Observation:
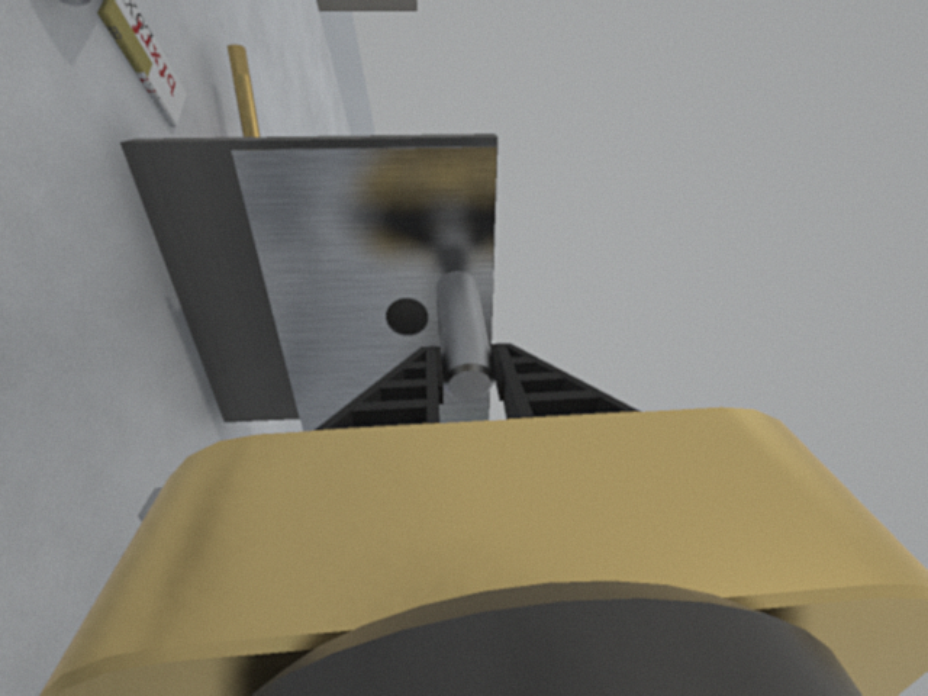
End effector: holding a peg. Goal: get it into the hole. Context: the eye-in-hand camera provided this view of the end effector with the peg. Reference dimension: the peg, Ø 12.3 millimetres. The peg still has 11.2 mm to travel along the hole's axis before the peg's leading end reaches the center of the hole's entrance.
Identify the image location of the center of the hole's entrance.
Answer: (407, 317)

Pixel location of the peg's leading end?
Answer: (456, 286)

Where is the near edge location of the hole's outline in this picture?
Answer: (406, 297)

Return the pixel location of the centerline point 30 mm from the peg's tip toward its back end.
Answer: (465, 357)

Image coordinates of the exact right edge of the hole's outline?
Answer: (428, 317)

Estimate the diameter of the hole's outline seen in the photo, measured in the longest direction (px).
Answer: 43 px

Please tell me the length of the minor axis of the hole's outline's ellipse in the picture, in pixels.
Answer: 38 px

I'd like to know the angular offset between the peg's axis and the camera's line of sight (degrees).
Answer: 36°

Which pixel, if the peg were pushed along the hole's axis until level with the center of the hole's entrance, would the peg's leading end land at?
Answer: (454, 271)

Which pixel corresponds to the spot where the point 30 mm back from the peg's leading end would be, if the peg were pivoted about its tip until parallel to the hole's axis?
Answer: (462, 337)

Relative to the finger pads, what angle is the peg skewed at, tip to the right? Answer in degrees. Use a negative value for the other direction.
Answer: -1

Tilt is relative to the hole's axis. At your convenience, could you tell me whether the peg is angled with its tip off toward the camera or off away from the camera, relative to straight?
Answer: Toward

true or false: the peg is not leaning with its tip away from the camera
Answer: true

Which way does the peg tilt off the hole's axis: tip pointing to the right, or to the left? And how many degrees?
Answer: left, 2°

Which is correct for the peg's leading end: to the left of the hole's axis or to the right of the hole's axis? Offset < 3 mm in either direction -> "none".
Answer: right

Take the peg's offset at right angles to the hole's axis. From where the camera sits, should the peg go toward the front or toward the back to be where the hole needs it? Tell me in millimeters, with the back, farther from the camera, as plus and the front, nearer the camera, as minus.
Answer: +16.3 mm

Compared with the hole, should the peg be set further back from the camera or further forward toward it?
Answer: Further back
